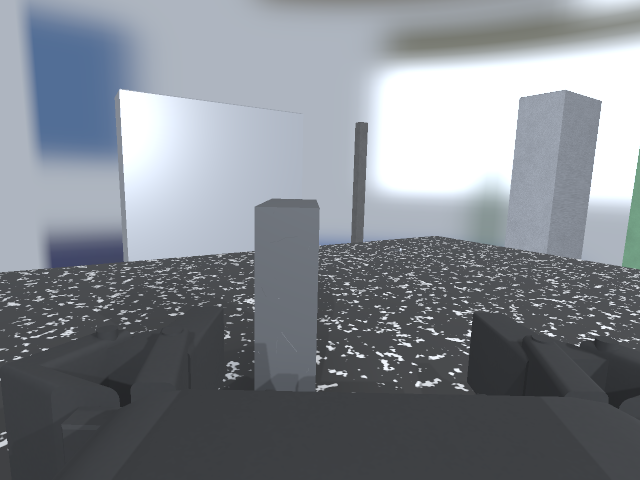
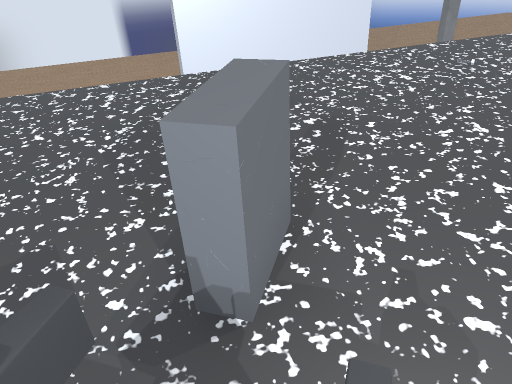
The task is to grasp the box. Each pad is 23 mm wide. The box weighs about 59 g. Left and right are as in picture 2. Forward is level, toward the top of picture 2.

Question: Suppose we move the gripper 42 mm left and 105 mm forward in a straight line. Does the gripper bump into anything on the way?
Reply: Yes
